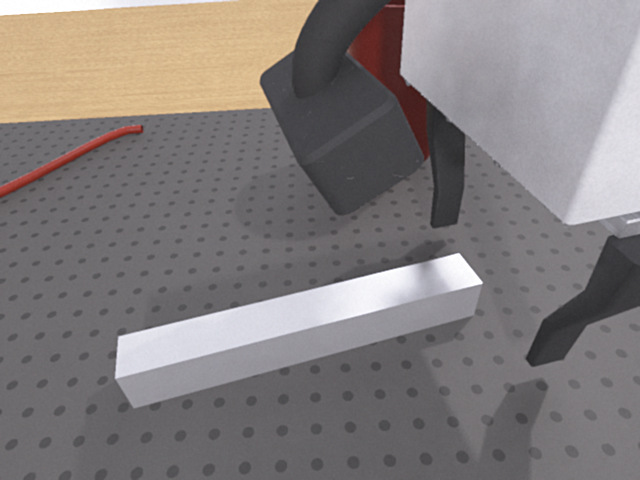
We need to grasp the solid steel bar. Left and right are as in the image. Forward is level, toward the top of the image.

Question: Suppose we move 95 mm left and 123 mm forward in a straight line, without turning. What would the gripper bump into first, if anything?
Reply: The solid steel bar
